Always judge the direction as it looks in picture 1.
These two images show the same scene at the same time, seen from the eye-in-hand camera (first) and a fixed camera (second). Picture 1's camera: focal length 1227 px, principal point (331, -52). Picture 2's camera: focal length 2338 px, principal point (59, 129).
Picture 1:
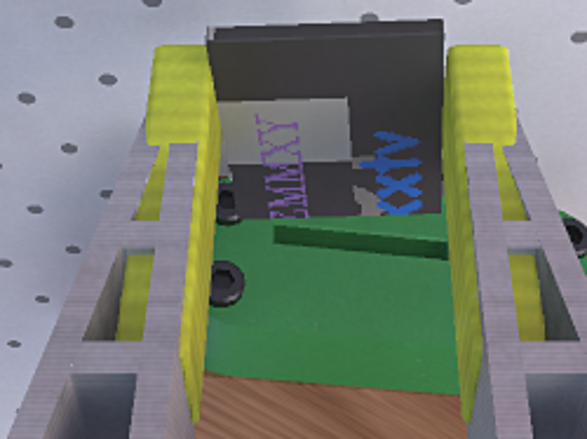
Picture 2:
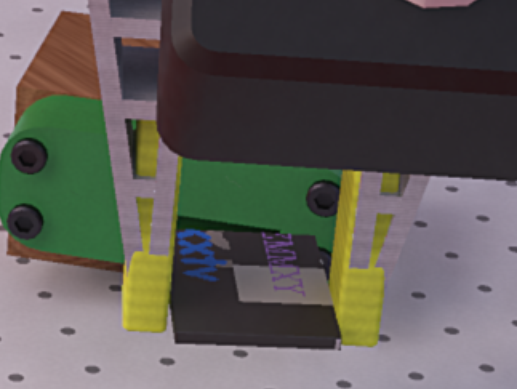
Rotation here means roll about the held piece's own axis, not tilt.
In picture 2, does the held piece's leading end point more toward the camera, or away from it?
Away

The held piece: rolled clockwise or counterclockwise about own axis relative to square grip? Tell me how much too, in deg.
0.1° counterclockwise

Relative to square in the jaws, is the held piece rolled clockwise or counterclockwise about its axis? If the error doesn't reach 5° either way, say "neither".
neither
